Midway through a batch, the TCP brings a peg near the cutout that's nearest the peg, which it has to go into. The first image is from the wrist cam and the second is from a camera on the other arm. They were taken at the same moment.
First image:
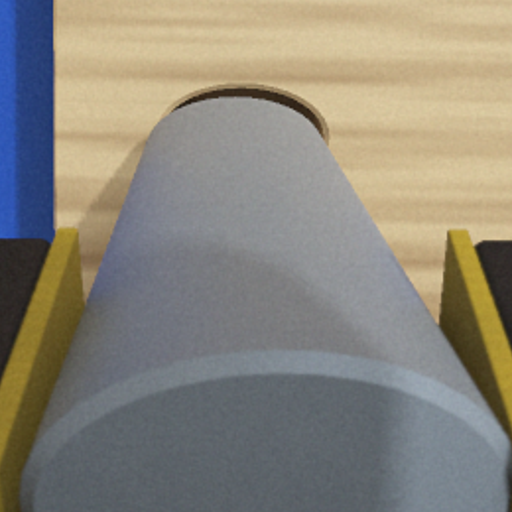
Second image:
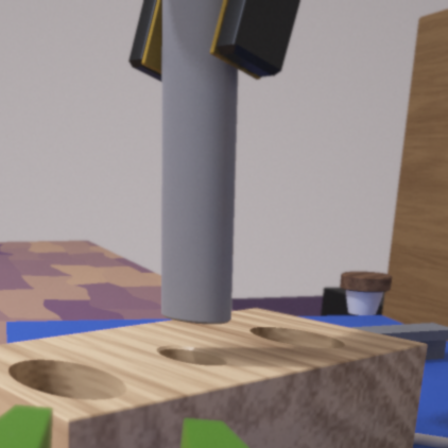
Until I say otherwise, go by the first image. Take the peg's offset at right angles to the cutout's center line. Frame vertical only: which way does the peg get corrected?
Toward the bottom

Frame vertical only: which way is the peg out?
Toward the top

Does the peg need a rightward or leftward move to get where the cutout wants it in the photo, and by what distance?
Rightward, 1.2 mm

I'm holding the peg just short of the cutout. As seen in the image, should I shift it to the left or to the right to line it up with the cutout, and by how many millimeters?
To the right, 1.2 mm

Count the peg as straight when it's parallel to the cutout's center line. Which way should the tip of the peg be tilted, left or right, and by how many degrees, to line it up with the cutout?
Right, 2 degrees

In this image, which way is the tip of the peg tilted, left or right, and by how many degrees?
Left, 2 degrees
